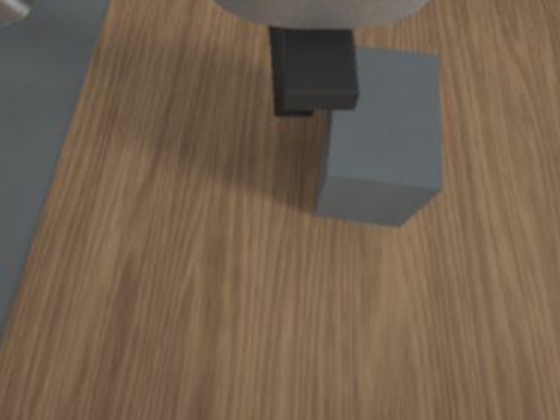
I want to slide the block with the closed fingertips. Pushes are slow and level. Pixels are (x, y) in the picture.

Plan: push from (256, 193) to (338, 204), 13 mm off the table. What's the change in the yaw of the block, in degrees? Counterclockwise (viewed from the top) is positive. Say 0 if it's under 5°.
25
